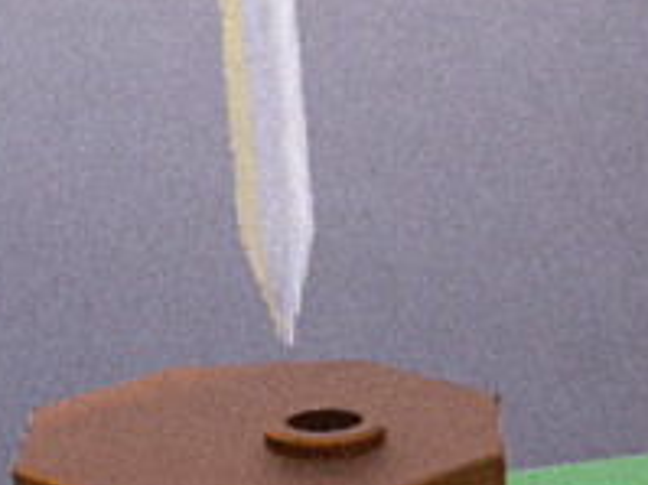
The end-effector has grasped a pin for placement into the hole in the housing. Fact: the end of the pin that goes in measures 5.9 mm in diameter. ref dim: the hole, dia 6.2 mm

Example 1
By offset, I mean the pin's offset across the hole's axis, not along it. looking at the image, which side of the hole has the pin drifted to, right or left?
left

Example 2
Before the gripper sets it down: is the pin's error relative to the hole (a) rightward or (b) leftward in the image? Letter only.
b

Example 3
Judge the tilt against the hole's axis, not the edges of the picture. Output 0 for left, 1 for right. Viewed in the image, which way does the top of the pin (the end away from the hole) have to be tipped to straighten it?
1

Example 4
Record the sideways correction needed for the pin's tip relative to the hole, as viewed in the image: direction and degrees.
Left, 3°

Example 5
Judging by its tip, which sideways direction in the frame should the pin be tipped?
Left

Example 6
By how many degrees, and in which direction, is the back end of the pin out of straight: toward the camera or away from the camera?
17°, away from the camera

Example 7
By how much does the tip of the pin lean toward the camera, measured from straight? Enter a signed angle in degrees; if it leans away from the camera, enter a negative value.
17°

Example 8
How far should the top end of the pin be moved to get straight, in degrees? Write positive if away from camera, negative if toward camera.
-17°
